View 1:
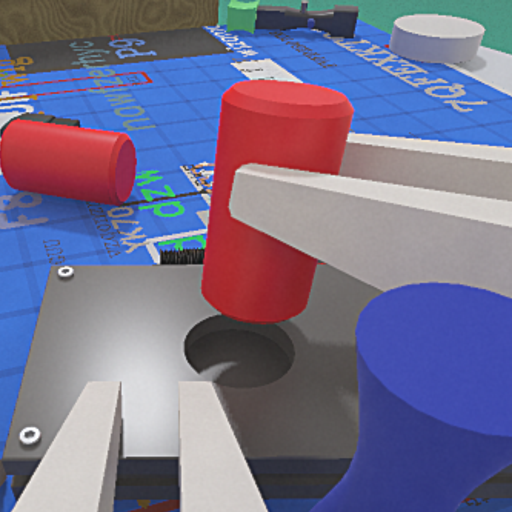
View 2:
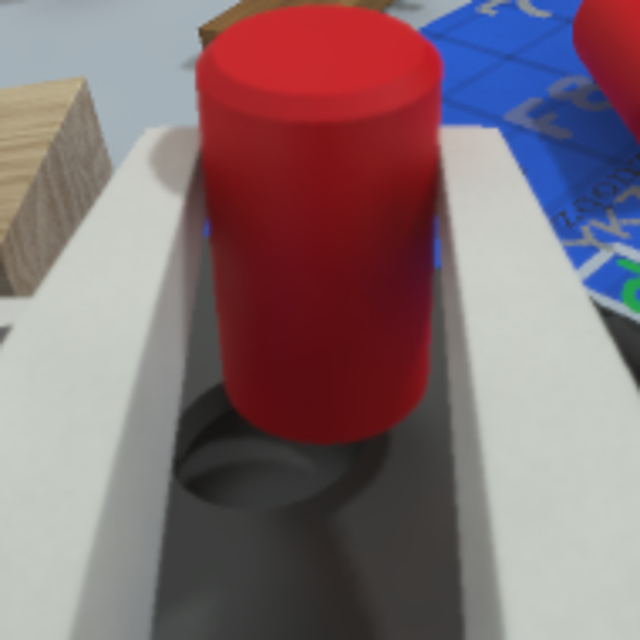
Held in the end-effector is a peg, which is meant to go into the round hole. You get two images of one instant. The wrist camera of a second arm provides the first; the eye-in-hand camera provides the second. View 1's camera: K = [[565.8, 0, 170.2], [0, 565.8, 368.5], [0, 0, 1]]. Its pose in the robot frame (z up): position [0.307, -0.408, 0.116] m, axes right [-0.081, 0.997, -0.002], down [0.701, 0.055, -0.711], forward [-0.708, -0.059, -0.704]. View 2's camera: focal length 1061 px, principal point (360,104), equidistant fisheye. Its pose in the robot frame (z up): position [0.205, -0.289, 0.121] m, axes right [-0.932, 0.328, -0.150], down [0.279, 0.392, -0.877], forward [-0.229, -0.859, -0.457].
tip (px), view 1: (252,299)
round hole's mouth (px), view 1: (238,347)
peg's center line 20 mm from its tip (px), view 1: (265,226)
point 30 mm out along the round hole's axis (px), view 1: (250,248)
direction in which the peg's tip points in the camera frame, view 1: [-0.07, 0.80, 0.60]
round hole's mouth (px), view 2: (266,433)
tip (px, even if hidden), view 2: (326,381)
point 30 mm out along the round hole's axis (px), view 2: (218,265)
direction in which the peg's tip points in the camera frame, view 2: [0.00, 0.88, 0.47]
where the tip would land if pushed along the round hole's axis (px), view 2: (336,425)
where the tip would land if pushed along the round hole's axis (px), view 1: (249,324)
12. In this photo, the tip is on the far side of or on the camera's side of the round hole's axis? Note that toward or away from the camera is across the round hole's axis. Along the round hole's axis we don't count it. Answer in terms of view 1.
far side
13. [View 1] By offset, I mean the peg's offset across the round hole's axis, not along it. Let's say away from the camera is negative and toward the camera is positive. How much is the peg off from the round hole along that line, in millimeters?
-9.8 mm
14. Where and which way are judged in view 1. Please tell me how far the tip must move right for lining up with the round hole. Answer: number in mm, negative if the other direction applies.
-2.1
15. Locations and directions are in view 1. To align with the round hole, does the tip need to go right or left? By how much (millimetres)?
2.1 mm left
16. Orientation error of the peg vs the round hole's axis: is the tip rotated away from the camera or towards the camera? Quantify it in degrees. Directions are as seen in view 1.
8° towards
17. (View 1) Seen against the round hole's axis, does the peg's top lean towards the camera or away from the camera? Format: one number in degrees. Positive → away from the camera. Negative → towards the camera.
+8
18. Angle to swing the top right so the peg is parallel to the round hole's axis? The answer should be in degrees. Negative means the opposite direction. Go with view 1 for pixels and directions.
-3
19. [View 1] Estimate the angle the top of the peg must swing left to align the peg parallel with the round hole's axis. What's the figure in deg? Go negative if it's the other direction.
+3
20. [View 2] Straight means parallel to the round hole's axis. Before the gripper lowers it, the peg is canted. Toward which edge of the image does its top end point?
Right
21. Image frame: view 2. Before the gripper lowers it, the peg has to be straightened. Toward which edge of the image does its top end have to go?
Left
